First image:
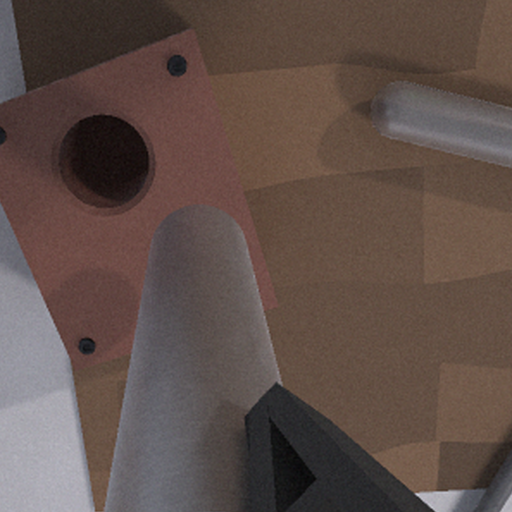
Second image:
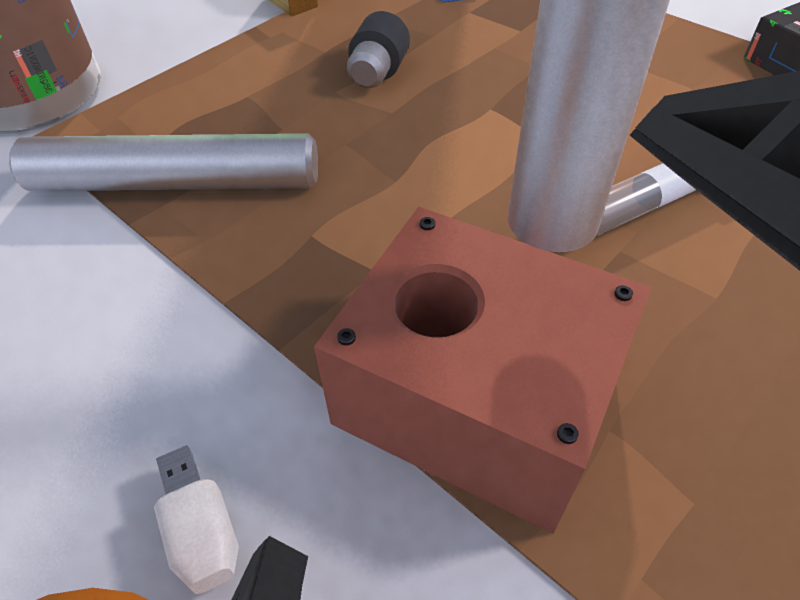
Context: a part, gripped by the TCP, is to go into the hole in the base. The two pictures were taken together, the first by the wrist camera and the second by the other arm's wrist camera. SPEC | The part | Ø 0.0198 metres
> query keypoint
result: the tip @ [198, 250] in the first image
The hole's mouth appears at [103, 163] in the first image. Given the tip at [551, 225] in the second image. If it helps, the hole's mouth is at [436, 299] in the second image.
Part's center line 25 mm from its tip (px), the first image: [199, 289]
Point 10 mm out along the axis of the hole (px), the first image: [98, 171]
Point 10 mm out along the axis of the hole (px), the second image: [437, 272]
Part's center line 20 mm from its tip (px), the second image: [568, 153]
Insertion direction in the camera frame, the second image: [0.02, 0.64, 0.77]
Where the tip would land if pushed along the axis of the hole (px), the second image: [537, 285]
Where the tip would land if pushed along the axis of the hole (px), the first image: [197, 226]
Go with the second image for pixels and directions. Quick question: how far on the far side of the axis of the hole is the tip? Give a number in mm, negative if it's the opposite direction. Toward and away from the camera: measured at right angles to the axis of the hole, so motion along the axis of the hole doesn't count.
+9
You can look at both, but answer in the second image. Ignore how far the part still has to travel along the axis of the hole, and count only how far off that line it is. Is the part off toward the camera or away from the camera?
away from the camera
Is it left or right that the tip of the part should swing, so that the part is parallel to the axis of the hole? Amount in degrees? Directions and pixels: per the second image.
0.0°
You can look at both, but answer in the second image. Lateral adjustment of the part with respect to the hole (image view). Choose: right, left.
Left
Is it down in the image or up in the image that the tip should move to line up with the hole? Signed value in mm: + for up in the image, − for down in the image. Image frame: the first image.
+14
